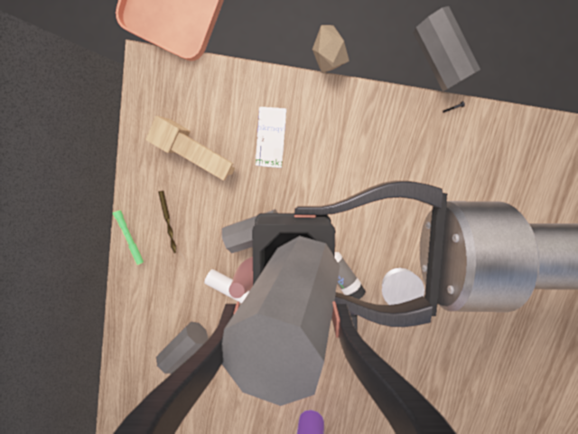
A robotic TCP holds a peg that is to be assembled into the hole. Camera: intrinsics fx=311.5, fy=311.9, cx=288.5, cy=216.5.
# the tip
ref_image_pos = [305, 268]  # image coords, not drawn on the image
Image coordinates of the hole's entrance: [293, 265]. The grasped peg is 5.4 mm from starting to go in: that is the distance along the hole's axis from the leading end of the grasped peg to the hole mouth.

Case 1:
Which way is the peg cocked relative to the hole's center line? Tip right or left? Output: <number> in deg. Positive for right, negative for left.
14

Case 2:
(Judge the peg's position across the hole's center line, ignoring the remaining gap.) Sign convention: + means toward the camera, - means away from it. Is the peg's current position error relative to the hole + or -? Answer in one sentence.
The error is -.

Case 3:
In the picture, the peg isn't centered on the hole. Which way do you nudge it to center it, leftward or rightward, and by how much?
Leftward, 7.2 mm

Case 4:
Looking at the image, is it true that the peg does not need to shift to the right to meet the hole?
Yes

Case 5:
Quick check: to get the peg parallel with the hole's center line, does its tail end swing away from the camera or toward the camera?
toward

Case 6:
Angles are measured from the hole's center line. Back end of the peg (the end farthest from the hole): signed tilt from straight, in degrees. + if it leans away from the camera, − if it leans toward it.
6°

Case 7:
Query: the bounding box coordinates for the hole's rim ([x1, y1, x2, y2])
[261, 233, 326, 295]

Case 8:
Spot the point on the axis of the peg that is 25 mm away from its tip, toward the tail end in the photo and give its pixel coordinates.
[297, 289]

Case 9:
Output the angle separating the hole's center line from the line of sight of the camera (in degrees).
19

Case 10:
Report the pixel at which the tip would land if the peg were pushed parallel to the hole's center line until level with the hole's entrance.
[305, 265]

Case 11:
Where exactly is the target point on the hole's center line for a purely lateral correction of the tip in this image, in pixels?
[293, 267]

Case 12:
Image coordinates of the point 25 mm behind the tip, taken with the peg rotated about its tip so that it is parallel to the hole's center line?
[308, 284]
